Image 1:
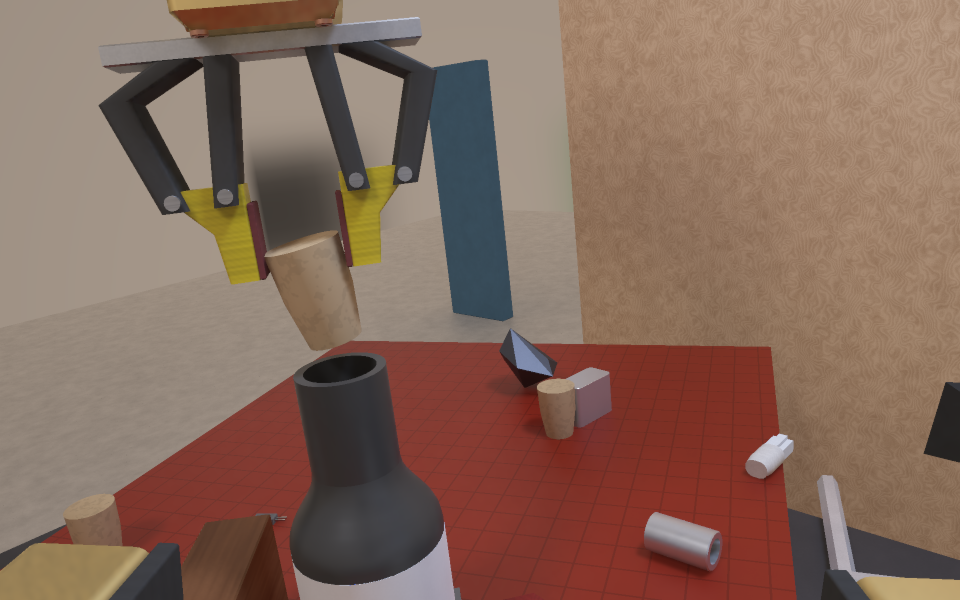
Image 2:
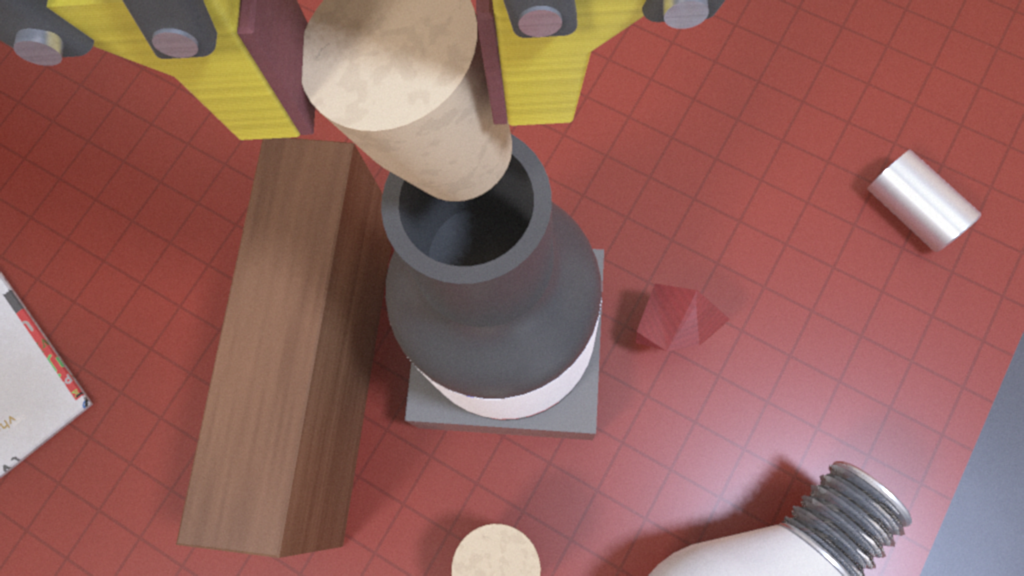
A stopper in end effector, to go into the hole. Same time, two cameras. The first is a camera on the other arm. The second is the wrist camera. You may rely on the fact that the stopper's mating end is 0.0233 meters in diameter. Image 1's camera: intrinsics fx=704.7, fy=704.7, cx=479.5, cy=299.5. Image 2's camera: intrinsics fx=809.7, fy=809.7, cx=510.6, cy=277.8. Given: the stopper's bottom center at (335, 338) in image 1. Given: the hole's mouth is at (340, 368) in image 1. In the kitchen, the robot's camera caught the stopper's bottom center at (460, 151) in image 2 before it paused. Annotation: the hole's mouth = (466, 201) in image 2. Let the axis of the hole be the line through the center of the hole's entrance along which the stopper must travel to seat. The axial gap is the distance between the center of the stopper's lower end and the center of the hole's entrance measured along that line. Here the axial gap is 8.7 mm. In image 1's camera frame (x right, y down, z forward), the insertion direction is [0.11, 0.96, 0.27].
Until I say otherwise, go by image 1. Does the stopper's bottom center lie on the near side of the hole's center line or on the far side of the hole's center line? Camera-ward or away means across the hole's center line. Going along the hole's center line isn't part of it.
far side

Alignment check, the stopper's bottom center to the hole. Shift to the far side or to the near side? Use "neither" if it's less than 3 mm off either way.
near side

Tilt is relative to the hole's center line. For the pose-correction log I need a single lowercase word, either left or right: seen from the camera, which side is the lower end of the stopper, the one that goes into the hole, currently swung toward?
right

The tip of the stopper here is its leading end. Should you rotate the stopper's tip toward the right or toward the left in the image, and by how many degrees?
Toward the left, 10°
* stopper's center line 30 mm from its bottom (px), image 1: (305, 255)
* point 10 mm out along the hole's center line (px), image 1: (335, 340)
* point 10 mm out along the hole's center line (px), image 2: (459, 179)
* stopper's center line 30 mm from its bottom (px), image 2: (396, 59)
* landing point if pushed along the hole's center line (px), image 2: (466, 171)
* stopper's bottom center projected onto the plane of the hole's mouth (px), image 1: (340, 363)
